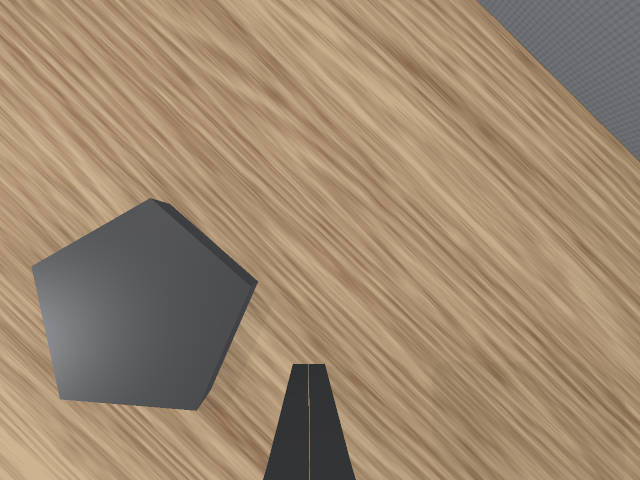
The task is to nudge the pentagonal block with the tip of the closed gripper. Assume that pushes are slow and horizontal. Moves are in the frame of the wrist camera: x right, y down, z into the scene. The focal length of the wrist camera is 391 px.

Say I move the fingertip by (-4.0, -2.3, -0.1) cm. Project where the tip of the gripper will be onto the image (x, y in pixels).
(206, 313)

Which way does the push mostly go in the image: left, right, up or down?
left

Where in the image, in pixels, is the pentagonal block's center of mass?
(149, 307)

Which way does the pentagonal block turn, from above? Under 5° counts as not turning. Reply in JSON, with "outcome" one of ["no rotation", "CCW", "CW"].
{"outcome": "CCW"}
